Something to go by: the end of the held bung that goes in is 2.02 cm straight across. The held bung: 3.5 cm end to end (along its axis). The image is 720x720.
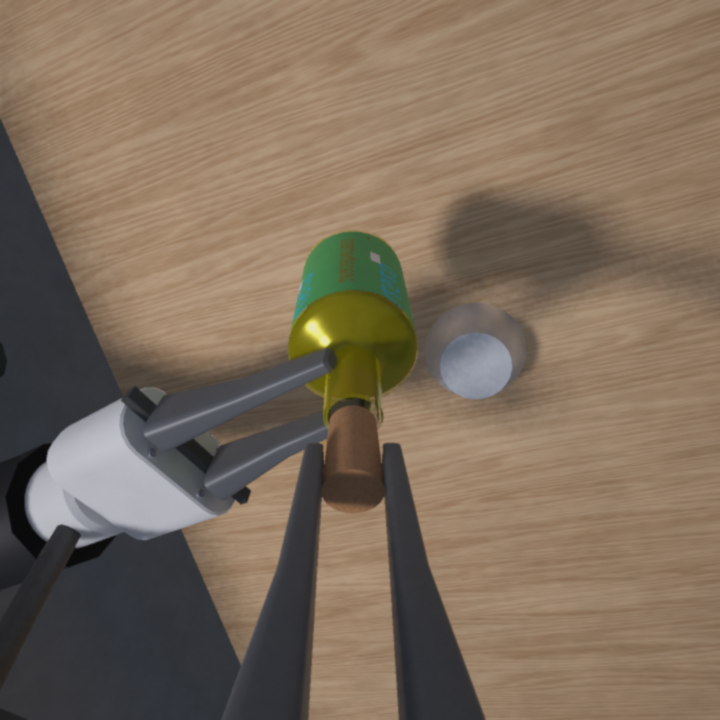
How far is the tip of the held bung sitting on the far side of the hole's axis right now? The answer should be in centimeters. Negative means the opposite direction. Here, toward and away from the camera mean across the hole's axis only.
0.00
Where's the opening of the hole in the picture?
(353, 417)
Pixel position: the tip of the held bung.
(353, 424)
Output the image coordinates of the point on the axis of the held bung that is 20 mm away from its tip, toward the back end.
(353, 460)
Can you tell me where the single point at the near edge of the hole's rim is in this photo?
(353, 397)
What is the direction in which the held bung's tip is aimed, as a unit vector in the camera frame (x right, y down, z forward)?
[-0.02, -0.55, 0.83]
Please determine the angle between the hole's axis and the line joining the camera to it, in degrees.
40
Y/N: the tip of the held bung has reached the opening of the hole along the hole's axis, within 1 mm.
no
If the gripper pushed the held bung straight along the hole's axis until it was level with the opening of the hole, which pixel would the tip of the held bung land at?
(353, 417)
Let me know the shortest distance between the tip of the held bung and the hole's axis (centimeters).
0.01
